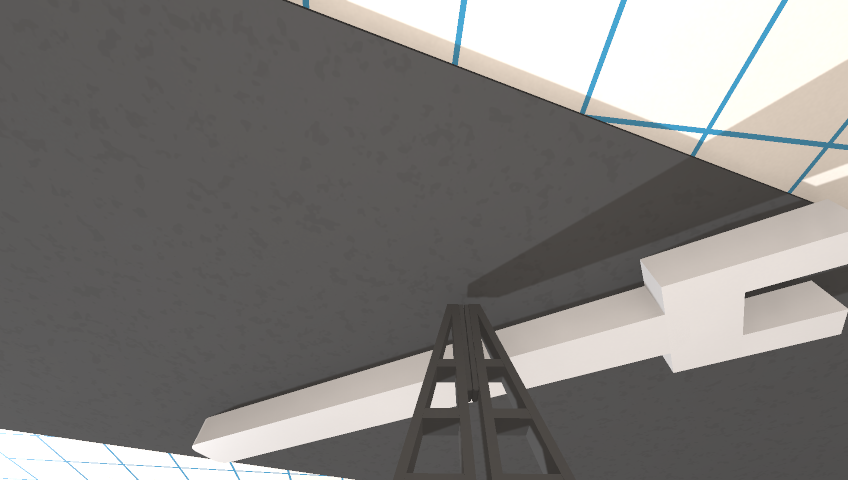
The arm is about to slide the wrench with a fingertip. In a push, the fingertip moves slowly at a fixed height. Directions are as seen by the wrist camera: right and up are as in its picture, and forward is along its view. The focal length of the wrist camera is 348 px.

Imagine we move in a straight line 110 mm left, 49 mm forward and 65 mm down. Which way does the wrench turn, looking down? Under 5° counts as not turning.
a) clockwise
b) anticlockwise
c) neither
c

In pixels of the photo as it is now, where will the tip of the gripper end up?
(205, 433)
